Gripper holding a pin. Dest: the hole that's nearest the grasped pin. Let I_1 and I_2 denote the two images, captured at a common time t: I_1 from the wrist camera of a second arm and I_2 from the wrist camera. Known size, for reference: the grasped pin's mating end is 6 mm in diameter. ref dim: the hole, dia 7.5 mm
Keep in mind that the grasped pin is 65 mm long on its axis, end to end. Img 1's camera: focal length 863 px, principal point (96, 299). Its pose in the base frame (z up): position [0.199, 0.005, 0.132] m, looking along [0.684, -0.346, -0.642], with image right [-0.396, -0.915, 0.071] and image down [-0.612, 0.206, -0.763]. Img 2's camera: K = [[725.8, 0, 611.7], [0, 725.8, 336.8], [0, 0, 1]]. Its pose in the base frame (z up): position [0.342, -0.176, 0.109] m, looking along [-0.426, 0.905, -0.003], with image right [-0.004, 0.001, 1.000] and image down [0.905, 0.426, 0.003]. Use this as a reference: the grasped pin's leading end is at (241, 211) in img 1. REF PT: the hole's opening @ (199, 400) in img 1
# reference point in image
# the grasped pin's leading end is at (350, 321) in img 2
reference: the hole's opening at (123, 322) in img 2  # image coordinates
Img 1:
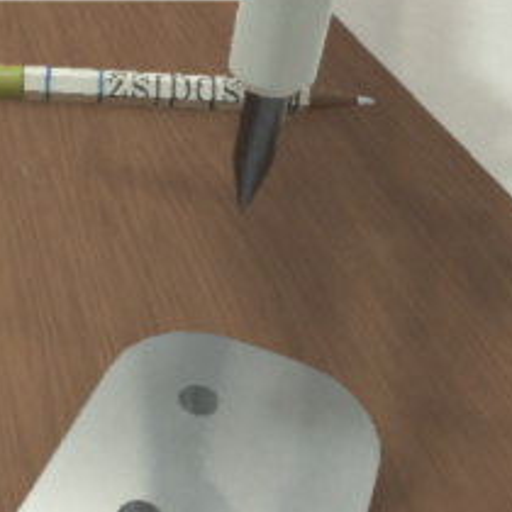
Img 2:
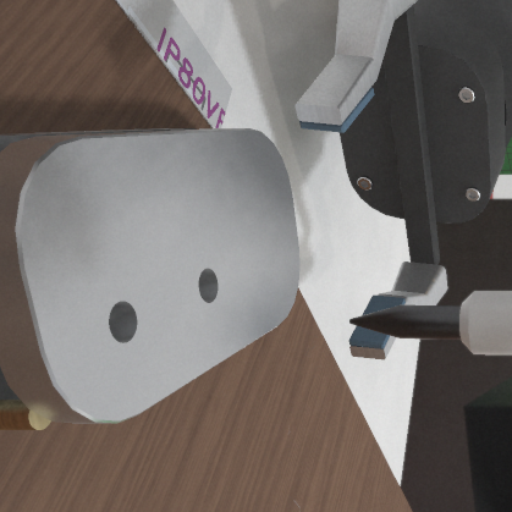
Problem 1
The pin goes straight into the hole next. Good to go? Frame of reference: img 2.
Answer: Yes. It's lined up and straight, so slide it straight in.
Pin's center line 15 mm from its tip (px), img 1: (261, 119)
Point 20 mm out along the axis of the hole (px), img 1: (217, 315)
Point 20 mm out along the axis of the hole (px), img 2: (236, 322)
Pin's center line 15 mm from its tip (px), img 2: (435, 322)
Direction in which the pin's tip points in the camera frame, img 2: [-1.00, -0.01, 0.01]
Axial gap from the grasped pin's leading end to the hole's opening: 40.3 mm
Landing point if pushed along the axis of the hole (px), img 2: (123, 320)
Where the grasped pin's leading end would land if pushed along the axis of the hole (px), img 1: (200, 400)
